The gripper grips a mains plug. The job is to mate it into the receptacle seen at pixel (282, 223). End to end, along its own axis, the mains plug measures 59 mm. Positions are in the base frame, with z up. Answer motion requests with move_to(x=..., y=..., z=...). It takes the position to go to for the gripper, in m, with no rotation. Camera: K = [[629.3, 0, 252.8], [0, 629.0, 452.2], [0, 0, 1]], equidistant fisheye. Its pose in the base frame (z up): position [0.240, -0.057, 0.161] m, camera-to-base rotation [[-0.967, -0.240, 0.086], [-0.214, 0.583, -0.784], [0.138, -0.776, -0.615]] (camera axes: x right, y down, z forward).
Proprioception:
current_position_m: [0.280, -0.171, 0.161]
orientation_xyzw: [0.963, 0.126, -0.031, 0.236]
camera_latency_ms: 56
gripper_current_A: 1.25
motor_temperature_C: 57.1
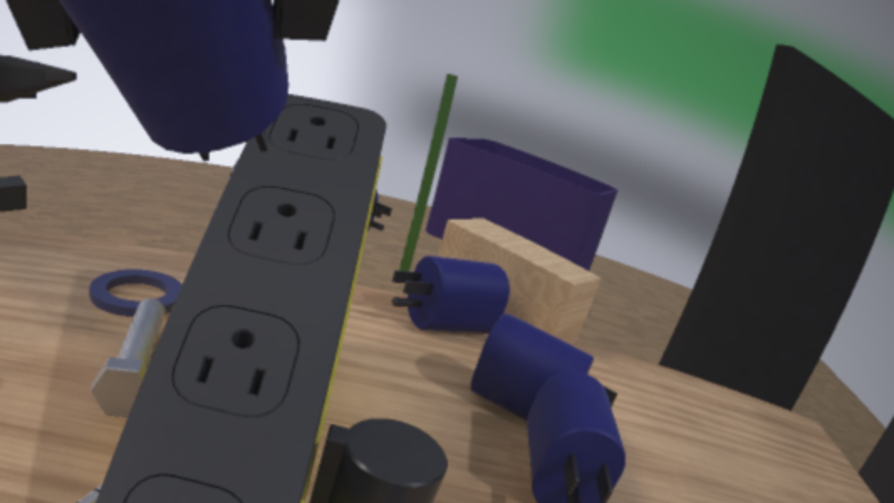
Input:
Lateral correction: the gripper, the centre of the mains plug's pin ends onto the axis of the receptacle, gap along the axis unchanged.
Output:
move_to(x=0.271, y=-0.185, z=0.168)
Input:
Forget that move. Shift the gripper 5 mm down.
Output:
move_to(x=0.280, y=-0.171, z=0.156)
